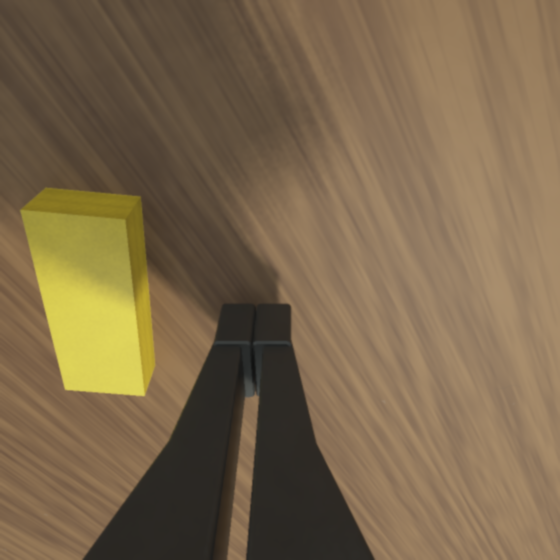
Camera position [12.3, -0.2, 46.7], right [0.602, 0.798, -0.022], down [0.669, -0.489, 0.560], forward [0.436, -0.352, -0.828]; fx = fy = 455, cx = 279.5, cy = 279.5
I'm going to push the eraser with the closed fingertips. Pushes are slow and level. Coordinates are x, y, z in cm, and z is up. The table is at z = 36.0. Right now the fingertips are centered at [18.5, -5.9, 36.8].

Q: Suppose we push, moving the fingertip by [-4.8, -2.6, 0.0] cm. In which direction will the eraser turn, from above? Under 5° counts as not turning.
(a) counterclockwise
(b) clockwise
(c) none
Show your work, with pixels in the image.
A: The push goes from [257, 330] to [63, 260].
In the image, it goes mostly left.
The center of mass is at [99, 301]. Projected to the push's height, it's at [97, 305].
The push's line passes above the center of mass.
Pushing left, above the center of mass, turns it counterclockwise.
Answer: a

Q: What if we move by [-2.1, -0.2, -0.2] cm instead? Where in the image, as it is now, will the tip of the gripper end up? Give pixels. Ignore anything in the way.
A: [201, 281]

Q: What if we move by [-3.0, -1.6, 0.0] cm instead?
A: [141, 287]
